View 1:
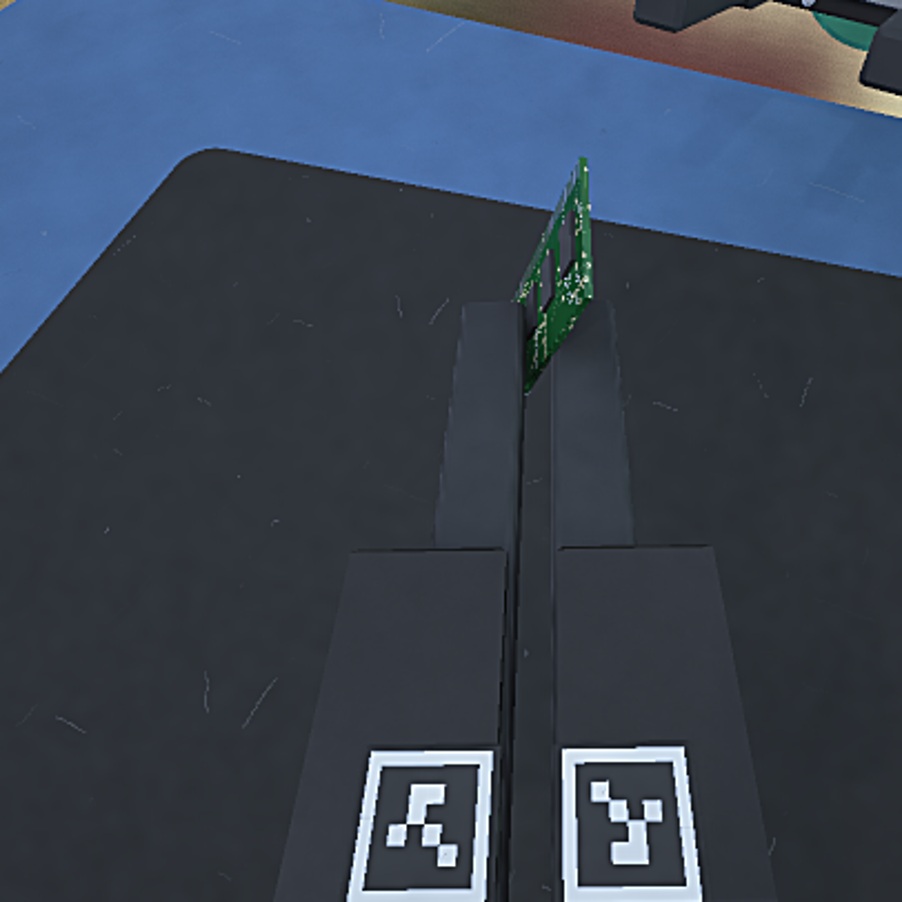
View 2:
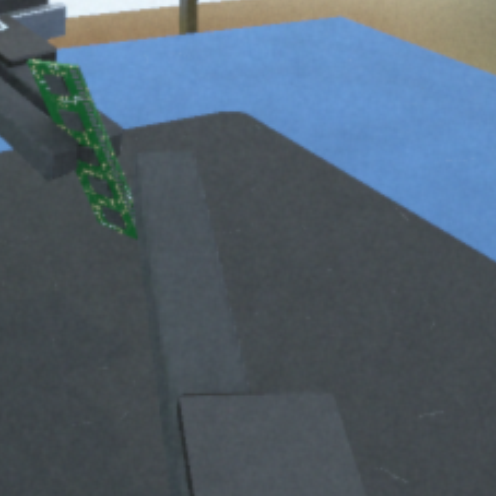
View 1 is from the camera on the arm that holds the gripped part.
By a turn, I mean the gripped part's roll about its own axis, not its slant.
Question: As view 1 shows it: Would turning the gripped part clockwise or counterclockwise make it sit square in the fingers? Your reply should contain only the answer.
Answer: Counterclockwise
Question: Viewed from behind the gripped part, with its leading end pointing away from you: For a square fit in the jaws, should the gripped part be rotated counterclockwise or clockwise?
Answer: Counterclockwise
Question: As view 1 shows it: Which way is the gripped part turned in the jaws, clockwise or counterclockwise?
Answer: Clockwise
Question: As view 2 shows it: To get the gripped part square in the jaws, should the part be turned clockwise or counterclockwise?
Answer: Clockwise
